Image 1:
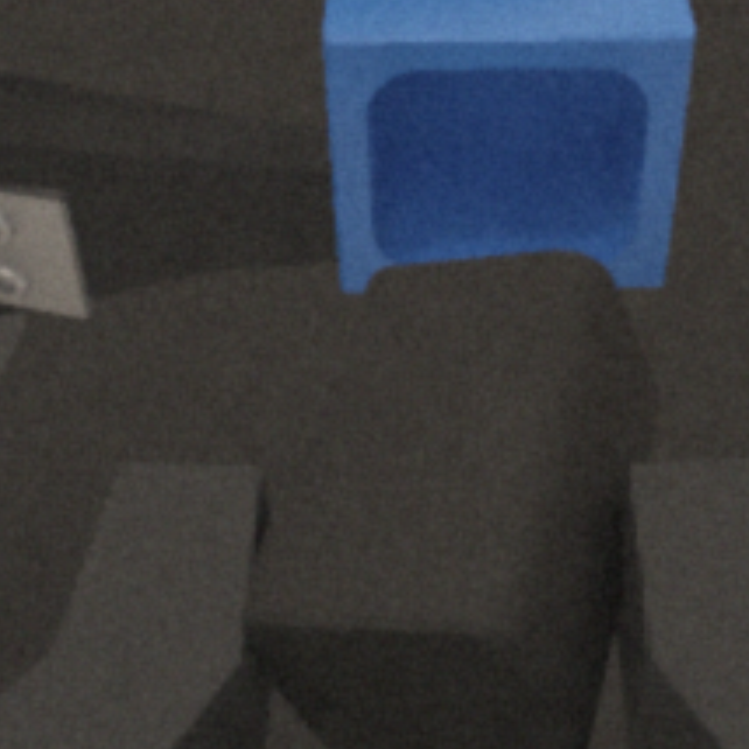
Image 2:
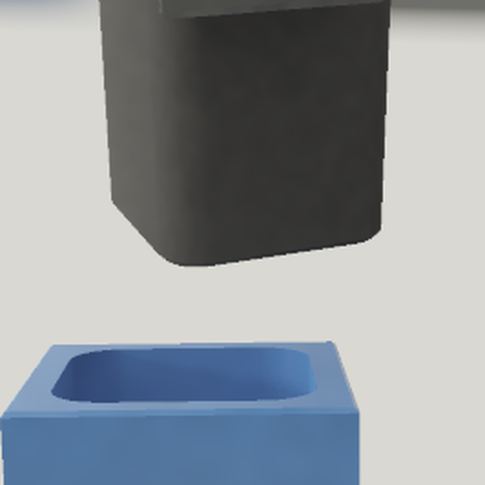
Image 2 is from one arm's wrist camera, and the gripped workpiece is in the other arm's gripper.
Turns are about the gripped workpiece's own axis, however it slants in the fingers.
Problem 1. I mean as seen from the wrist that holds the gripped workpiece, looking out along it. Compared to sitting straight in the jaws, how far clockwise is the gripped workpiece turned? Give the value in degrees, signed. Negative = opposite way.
-21

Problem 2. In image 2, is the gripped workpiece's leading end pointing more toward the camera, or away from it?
away

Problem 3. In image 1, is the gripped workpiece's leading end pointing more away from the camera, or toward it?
away
